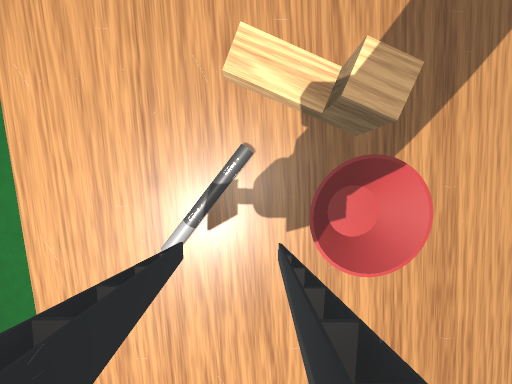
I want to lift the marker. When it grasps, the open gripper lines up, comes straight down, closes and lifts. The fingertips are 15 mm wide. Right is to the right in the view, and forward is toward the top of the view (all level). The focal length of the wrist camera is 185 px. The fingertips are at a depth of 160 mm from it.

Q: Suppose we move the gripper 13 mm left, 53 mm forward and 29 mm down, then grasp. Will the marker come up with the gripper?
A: No.

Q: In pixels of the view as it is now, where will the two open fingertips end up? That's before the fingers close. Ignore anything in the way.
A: (179, 186) and (261, 188)
